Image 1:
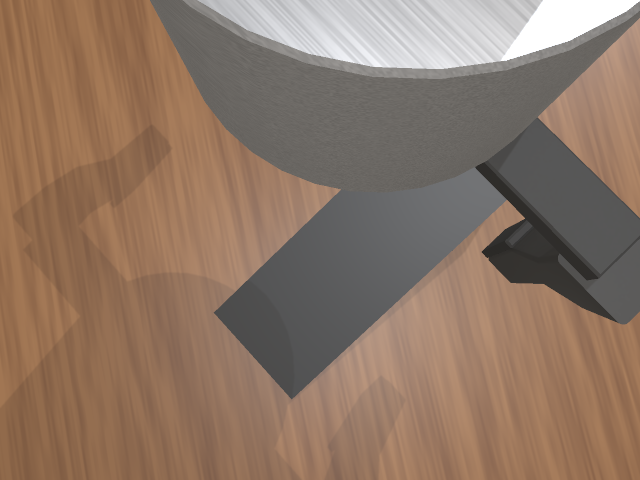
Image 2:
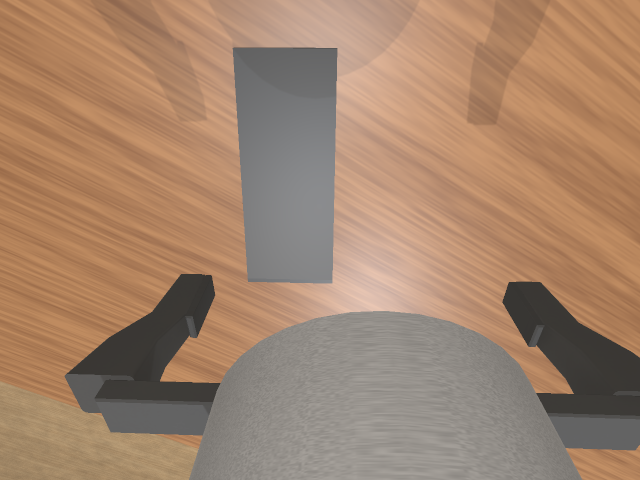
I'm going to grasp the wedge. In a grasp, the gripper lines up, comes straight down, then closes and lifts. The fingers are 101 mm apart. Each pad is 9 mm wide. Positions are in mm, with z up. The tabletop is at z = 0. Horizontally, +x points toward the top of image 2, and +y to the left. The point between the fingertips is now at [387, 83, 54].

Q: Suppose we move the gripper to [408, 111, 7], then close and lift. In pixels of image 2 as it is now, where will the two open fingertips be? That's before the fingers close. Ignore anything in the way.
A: [173, 176] and [408, 180]

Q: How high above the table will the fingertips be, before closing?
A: 7 mm

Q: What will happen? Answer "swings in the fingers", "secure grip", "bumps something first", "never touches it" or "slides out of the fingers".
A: secure grip

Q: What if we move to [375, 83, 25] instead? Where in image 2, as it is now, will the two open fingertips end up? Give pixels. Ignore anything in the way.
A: [236, 264] and [471, 269]

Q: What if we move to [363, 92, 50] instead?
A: [204, 324] and [462, 331]
